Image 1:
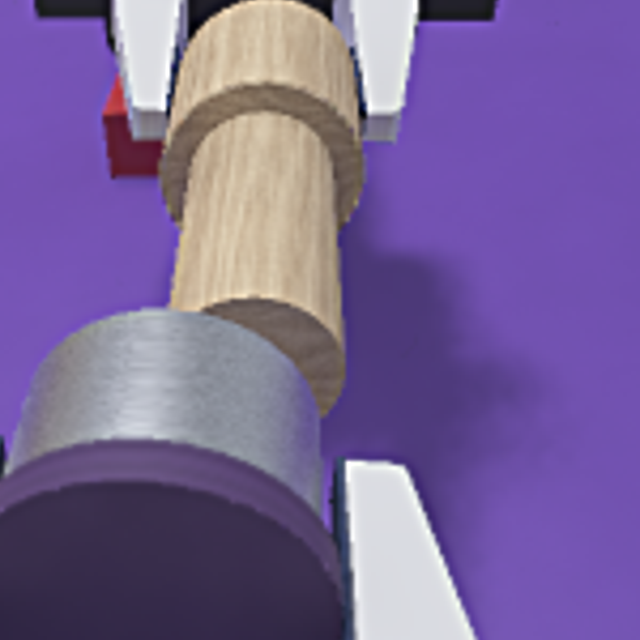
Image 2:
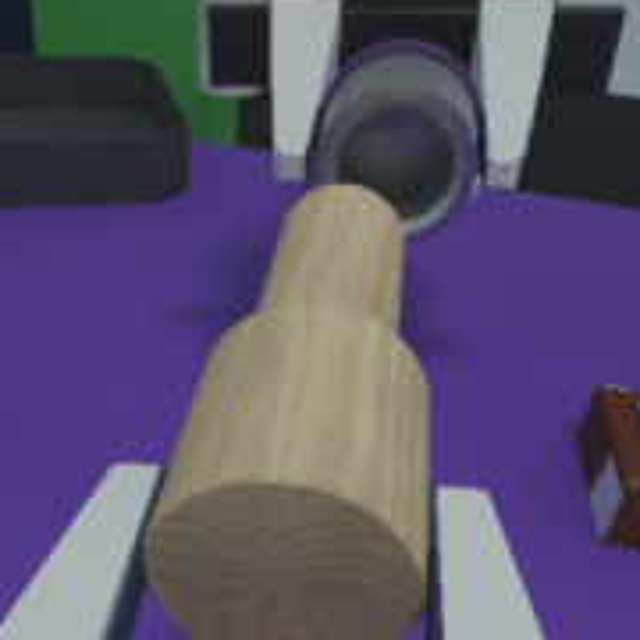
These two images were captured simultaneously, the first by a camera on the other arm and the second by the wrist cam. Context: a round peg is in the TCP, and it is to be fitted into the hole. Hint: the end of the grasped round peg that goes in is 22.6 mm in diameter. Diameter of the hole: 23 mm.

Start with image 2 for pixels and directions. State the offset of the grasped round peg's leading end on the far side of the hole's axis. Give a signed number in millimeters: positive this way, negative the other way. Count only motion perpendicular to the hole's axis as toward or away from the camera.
7.0

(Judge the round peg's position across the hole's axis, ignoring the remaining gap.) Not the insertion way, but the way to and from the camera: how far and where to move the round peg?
7.0 mm closer to the camera

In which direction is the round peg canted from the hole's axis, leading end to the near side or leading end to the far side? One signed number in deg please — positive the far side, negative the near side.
0

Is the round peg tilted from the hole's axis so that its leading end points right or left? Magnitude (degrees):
0°
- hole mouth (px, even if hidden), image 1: (170, 431)
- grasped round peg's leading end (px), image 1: (251, 374)
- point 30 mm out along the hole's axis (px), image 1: (190, 275)
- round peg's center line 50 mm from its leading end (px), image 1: (260, 178)
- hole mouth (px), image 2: (394, 171)
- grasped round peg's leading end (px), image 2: (341, 244)
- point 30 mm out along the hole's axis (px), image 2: (388, 240)
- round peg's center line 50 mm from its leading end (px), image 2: (312, 404)
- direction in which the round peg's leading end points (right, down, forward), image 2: [0.17, -0.66, 0.73]
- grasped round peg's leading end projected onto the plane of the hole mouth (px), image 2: (348, 201)
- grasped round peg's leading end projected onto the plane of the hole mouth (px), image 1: (246, 479)
